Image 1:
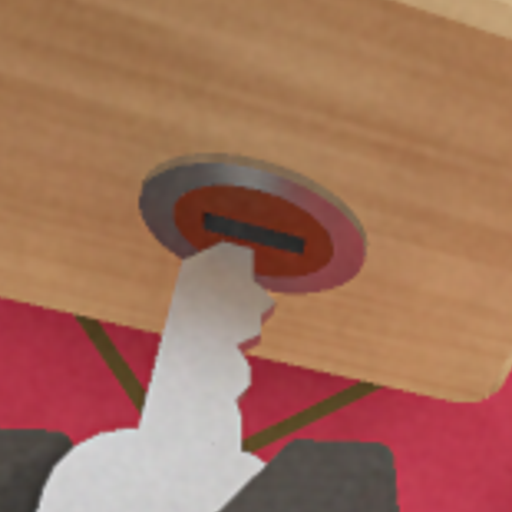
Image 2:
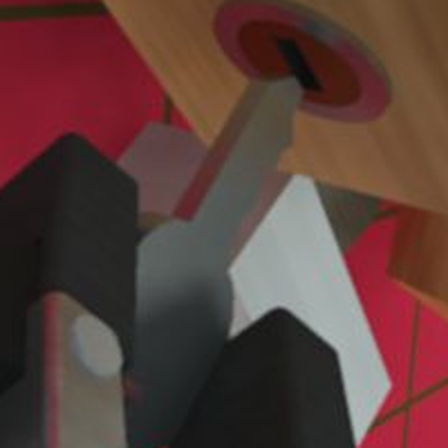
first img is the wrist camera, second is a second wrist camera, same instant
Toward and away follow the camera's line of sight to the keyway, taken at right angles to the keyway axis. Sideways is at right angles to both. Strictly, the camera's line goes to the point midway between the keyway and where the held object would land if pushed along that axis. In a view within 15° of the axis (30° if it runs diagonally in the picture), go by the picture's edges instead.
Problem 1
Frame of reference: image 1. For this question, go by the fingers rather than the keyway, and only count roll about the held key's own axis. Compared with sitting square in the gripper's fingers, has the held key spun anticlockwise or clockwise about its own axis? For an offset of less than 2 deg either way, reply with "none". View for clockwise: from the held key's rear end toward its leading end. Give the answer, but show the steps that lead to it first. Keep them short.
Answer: Across its leading end, its midline runs from (223, 248) to (252, 256)
Square in the fingers, that would run from (224, 252) to (251, 252)
So it's rolled about 25° clockwise
So: clockwise

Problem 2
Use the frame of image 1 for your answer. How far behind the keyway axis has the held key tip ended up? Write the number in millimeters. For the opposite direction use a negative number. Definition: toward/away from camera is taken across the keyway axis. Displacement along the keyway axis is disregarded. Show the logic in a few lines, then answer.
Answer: Image 1: leading end at (237, 252), keyway at (254, 233)
Image 2: leading end at (289, 82), keyway at (298, 64)
Let g be the gap along the axis, d the offset away from image 1's camera, and s the offset to the right in image 1
s ≈ -1.1 mm
In image 1 it looks 2.1 mm out along the axis: 0.85 g + 0.52 d = 2.1
In image 2 it looks 0.2 mm across the axis (right is positive): -0.83 d + 0.56 s = 0.2
Solving: g = 3.1 mm, d = -1.0 mm
So: -1.0

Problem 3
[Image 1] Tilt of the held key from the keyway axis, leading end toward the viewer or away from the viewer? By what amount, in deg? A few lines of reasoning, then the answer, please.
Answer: Leading end at (237, 252)
20 mm back along its center line: (191, 449)
If it were straight, that would be at (191, 449)
The difference has a component of 0.2 px away from the viewer
At about 4.4 px/mm, that's 0.2 / 4.4 = 0.0 mm
Its rear end leans asin(0.0 / 20) = 0° that way
So: 0 deg
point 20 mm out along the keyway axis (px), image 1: (210, 424)
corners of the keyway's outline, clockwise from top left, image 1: (203, 211), (306, 238), (302, 255), (202, 229)
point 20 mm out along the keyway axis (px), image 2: (209, 222)
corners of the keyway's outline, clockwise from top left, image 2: (270, 35), (294, 39), (325, 92), (301, 87)
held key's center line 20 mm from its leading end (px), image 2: (197, 245)
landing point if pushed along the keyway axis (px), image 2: (302, 59)
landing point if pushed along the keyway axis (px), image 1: (244, 225)
